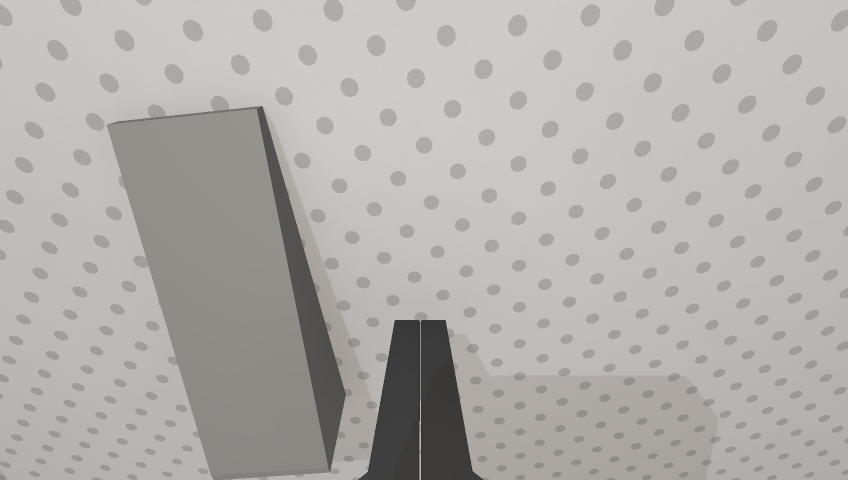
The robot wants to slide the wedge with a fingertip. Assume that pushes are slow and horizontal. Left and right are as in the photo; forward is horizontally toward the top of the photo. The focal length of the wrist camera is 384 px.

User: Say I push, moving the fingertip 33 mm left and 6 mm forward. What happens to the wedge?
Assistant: It slides, and turns counterclockwise by about 15° (seen from above).

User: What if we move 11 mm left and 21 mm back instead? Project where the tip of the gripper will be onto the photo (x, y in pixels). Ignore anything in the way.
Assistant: (377, 400)

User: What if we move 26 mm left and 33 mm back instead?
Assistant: (324, 430)
